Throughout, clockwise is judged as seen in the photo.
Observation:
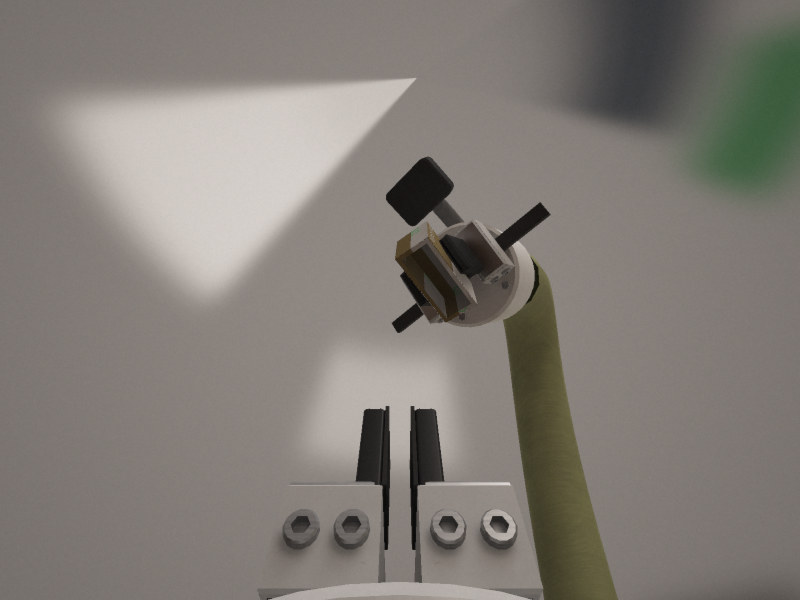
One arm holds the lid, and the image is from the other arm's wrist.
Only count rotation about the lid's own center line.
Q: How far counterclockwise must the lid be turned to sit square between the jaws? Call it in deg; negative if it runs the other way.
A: 9

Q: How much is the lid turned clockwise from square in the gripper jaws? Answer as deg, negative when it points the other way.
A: 9
